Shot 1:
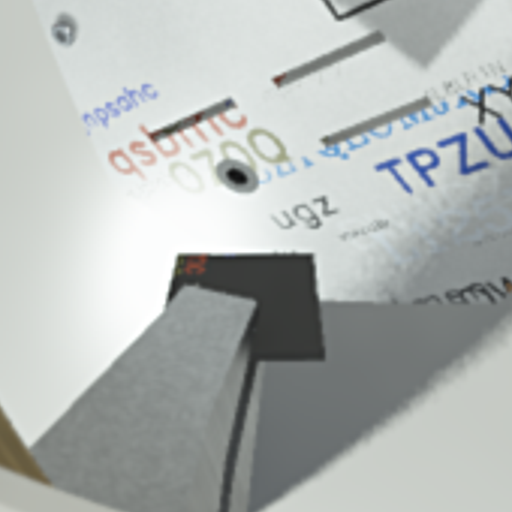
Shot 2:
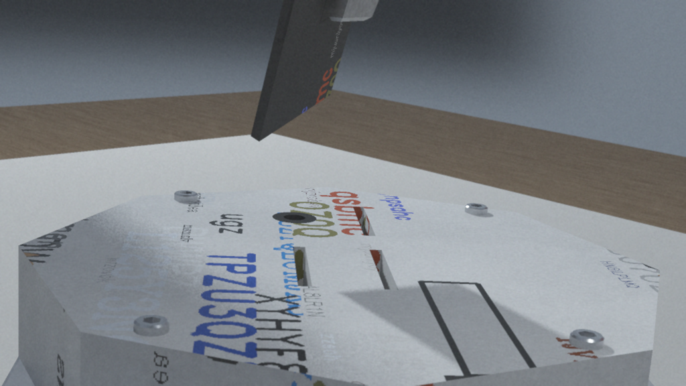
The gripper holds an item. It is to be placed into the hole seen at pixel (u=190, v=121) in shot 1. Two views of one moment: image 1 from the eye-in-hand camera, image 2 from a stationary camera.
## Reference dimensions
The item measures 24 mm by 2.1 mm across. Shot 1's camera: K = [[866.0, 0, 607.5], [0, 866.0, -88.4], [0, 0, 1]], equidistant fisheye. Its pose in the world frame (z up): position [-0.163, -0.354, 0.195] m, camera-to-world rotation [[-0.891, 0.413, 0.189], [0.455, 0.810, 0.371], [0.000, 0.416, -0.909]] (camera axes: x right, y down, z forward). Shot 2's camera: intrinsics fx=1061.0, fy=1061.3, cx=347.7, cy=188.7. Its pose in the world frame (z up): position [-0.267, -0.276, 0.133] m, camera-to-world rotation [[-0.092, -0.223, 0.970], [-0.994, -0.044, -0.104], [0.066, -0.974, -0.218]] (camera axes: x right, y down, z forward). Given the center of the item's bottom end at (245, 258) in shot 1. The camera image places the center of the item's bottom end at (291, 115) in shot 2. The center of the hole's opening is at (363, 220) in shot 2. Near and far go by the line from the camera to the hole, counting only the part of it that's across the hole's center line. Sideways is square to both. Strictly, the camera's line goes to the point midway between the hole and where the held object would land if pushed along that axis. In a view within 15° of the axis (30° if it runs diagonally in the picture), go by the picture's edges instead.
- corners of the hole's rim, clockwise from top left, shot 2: (352, 206), (363, 207), (375, 236), (363, 235)
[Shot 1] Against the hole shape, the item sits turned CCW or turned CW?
CW
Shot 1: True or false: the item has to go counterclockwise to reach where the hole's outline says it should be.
True.
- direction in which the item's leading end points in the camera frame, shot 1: [-0.35, -0.05, 0.94]
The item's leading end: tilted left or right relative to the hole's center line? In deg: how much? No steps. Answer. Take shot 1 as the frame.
left, 5 degrees
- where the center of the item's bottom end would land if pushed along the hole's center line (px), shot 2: (285, 230)
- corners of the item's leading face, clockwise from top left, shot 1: (176, 250), (314, 253), (314, 264), (177, 261)
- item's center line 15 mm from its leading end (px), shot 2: (308, 52)
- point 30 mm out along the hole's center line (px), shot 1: (125, 230)
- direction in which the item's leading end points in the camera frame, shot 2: [-0.24, 0.74, 0.63]
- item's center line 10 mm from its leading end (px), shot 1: (243, 284)
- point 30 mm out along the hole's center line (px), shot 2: (373, 80)
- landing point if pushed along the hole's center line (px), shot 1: (283, 169)
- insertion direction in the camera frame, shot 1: [0.00, -0.42, 0.91]
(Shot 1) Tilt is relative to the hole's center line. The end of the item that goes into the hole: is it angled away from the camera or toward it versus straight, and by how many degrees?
Away from the camera, 29°
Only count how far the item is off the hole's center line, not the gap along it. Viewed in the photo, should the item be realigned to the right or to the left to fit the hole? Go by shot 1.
Left
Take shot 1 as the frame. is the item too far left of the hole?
no
